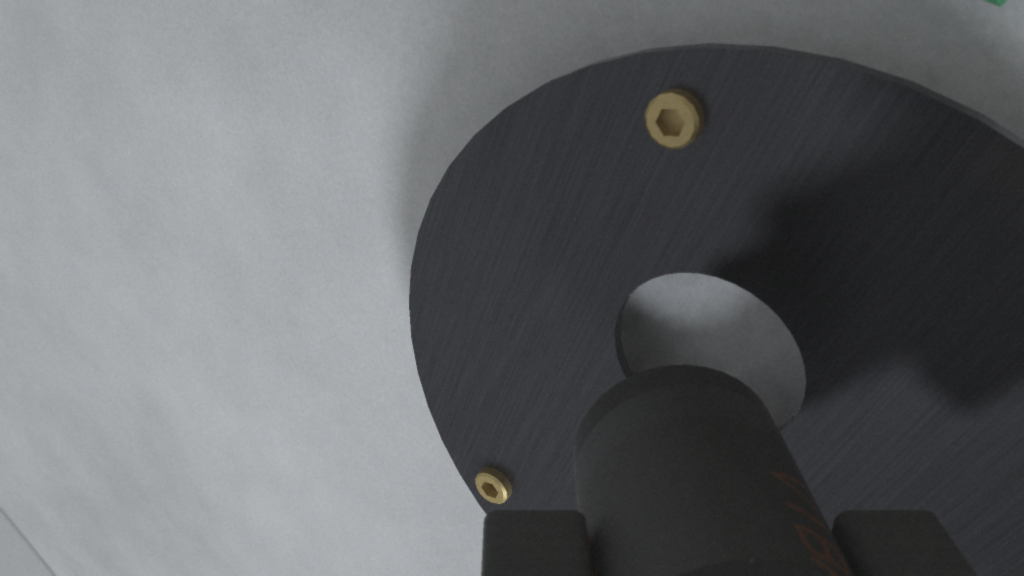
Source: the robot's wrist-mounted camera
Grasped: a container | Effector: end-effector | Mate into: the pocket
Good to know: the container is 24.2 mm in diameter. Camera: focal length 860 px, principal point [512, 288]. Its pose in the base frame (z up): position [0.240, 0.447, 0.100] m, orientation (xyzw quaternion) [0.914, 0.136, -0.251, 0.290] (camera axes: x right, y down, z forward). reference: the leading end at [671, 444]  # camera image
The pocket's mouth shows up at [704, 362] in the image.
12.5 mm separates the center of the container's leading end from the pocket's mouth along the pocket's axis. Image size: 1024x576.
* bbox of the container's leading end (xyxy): [588, 371, 754, 511]
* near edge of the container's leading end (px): [703, 375]
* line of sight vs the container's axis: 35.3 degrees
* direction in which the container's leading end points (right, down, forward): [0.00, -0.40, 0.92]
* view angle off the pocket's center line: 40.1 degrees
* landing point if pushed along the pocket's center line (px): [710, 388]

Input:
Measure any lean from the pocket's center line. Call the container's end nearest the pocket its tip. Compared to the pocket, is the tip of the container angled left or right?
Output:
Left.

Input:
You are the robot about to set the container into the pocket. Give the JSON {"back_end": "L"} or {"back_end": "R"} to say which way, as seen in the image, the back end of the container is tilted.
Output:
{"back_end": "R"}

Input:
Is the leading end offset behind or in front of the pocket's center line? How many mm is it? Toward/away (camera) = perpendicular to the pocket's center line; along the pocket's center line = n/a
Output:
behind, 3 mm

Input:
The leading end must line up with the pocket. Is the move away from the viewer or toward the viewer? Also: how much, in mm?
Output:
toward, 3 mm

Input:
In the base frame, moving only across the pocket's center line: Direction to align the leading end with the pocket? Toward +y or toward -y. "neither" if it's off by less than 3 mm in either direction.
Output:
+y

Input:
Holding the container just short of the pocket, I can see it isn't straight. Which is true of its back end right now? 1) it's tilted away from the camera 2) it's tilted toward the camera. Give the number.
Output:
2

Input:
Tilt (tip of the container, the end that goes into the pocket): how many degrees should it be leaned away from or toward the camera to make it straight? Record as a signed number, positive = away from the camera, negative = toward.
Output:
-22.0°

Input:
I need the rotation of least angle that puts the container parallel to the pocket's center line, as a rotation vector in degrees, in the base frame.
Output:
[14, -31, 0]

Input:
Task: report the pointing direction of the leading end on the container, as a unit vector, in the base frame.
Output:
[-0.51, -0.23, -0.83]

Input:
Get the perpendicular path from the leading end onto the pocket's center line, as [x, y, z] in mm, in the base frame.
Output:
[-1.8, 3.7, 0.0]
